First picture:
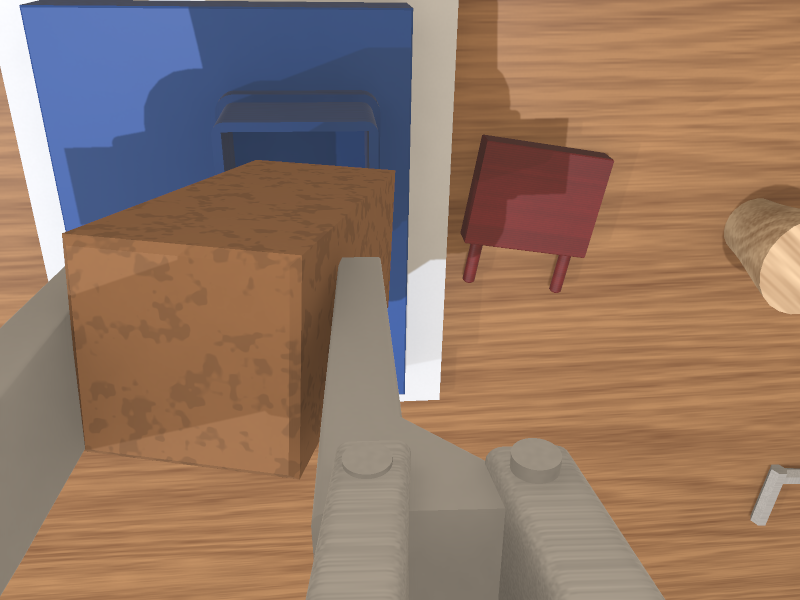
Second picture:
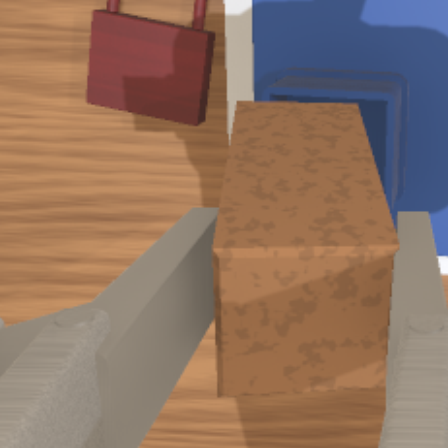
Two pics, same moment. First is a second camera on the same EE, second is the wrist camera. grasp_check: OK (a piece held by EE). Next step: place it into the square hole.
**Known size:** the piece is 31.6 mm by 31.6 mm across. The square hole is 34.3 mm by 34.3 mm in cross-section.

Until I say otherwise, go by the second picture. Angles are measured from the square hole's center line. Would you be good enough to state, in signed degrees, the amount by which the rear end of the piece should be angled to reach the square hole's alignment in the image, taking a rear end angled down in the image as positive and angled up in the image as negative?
-9°

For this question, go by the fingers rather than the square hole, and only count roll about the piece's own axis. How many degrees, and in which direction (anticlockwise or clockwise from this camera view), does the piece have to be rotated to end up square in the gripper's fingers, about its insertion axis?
4°, anticlockwise

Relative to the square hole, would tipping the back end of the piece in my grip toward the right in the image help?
No

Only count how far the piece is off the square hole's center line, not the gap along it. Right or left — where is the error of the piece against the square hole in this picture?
Left

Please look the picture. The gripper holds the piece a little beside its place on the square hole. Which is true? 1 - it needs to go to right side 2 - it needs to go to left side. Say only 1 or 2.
1

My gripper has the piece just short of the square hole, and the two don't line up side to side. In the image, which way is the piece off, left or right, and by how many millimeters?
Left, 6 mm

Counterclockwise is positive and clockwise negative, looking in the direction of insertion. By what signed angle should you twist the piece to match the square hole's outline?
+2°

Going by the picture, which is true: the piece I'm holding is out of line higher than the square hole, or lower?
higher
